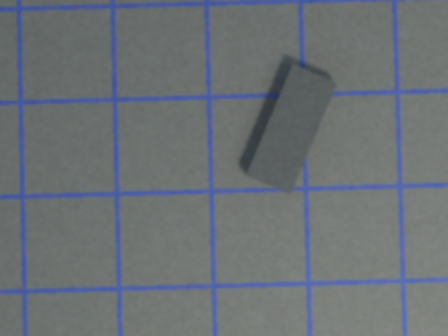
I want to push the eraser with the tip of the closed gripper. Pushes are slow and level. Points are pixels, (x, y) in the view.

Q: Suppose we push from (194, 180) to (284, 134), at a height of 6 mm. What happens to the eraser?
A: It slides, and turns counterclockwise by about 20° (seen from above).
